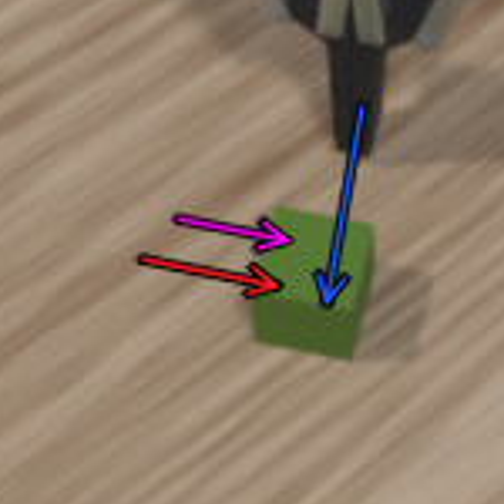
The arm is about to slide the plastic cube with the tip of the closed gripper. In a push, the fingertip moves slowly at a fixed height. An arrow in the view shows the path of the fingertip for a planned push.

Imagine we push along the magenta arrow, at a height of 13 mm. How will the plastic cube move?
It slides, and turns clockwise by about 10° (seen from above).

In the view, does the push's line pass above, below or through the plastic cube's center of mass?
Above it

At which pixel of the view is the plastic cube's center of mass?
(314, 283)

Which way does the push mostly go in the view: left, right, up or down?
right

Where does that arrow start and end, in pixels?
From (177, 219) to (286, 240)
